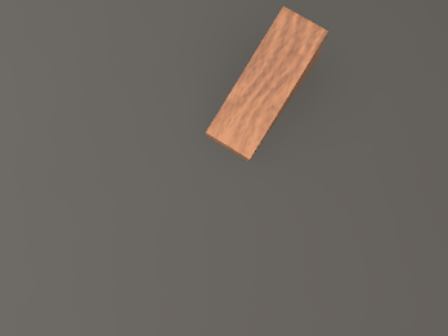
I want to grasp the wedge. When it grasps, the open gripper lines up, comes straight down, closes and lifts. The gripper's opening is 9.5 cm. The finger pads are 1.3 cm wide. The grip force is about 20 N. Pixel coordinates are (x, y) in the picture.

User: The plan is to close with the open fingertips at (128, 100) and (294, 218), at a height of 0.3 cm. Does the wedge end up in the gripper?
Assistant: No.
